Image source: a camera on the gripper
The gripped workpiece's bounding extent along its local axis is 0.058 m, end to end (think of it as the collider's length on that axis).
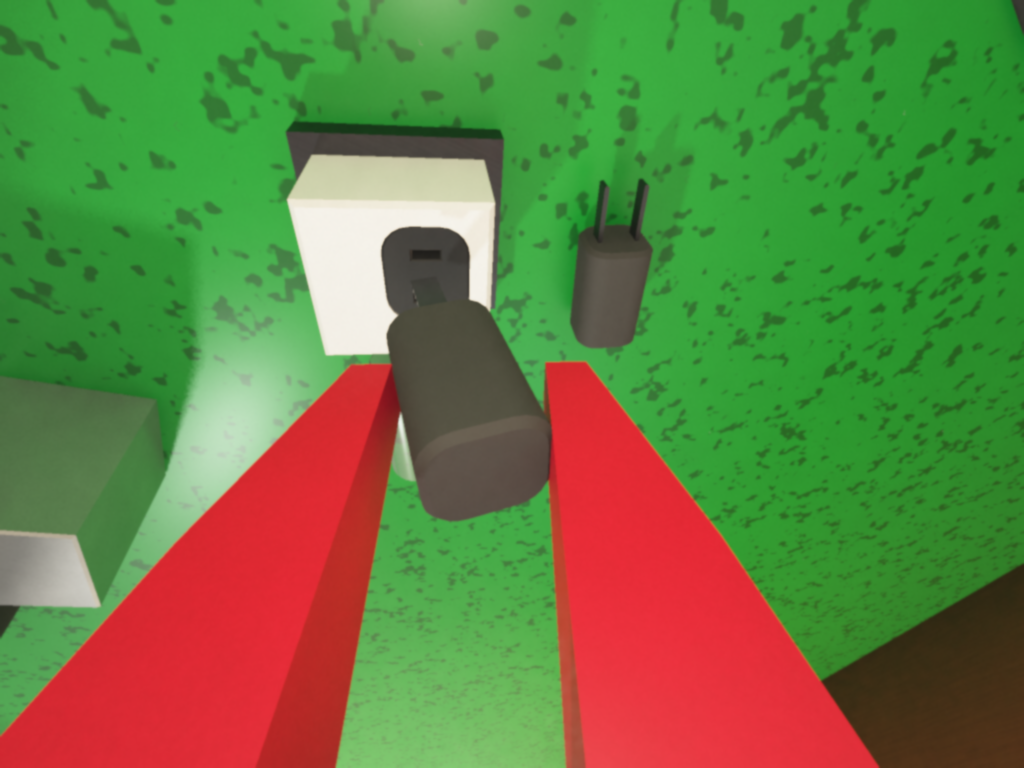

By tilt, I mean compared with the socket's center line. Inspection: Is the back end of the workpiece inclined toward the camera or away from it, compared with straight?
The back end is inclined 3.0° toward the camera.
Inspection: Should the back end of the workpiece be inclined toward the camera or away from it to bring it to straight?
The back end should be inclined 3.0° away from the camera.
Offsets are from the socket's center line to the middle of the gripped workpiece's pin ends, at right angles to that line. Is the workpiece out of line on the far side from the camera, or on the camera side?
On the far side from the camera, 1.4 mm.
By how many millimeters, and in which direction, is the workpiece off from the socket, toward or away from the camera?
1.4 mm away from the camera
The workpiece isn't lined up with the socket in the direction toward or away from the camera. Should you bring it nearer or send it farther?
Nearer
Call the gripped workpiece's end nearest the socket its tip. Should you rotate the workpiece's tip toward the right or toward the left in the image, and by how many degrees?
Toward the right, 10.4°
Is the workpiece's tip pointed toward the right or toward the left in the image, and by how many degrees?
Toward the left, 10.4°
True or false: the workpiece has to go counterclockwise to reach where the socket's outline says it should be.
False.
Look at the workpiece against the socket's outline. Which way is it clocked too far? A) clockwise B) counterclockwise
B
